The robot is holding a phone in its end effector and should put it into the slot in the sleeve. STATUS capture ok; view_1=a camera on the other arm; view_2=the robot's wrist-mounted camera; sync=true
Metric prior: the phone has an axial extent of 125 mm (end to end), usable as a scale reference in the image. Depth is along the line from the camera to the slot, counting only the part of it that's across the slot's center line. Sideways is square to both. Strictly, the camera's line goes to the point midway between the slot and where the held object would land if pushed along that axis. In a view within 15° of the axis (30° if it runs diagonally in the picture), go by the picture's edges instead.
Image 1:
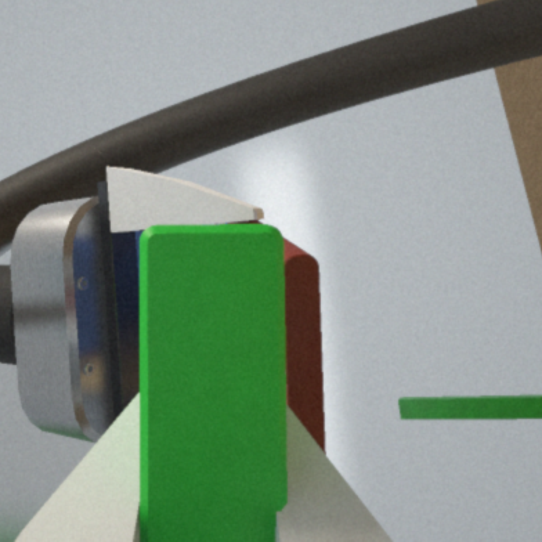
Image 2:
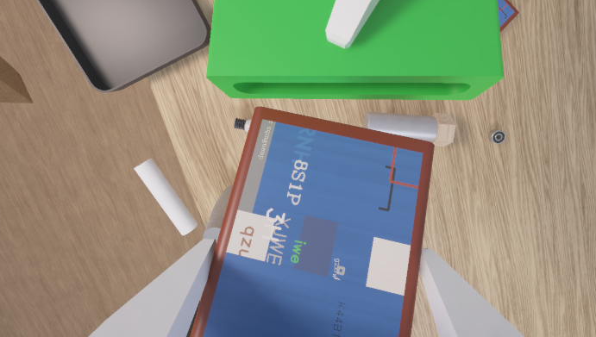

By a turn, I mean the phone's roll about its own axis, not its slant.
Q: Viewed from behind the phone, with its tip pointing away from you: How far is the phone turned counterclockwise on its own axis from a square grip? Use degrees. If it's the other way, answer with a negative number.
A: 0
